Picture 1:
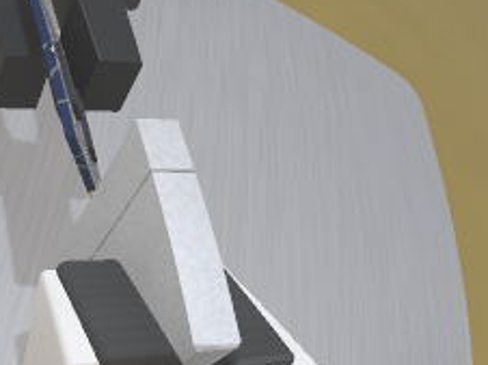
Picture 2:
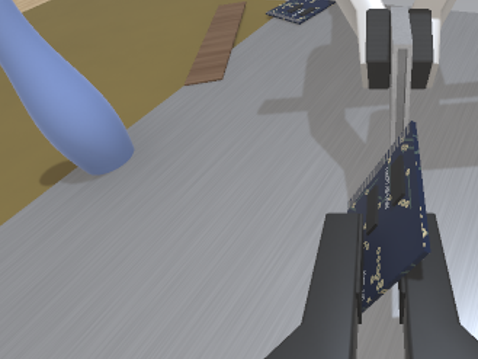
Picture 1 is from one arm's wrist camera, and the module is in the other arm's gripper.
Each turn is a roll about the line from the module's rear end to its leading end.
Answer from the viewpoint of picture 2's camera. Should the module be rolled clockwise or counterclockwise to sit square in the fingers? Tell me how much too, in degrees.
29.1 degrees counterclockwise

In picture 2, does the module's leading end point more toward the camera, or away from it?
away

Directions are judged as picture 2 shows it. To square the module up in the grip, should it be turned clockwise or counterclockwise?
counterclockwise

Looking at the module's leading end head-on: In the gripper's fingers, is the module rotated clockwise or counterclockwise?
counterclockwise

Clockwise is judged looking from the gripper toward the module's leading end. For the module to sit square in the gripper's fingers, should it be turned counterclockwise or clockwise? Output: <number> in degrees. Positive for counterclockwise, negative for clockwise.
29.1
